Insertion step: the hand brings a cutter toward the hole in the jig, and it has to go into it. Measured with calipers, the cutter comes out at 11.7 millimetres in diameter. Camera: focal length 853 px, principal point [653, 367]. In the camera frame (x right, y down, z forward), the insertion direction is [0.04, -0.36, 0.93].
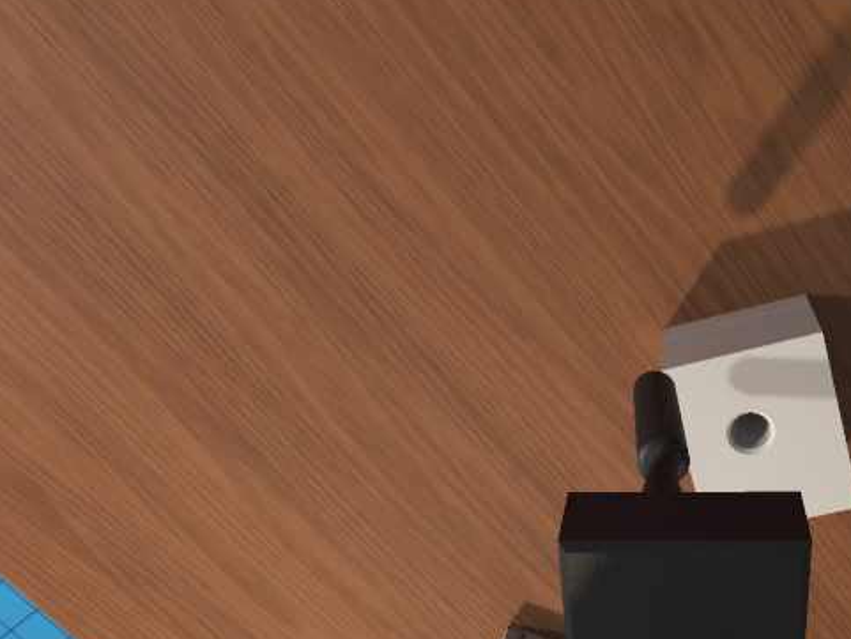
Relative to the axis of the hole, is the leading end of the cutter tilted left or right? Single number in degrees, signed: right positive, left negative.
-5
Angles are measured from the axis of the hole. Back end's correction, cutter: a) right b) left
b
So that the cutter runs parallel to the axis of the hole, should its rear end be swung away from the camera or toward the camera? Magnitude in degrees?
Away, 3 degrees
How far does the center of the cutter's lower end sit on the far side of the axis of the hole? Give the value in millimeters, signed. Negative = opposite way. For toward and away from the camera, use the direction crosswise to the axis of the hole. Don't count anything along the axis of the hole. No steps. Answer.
-21
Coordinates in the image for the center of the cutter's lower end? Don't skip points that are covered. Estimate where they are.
[654, 389]
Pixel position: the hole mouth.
[750, 432]
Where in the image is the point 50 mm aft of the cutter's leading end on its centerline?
[664, 466]
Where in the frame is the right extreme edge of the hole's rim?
[771, 432]
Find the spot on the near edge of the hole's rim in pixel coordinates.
[750, 414]
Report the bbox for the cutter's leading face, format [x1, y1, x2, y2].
[637, 373, 671, 405]
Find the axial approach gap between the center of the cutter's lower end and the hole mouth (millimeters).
15 mm
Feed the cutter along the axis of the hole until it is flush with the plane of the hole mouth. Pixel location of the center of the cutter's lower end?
[656, 370]
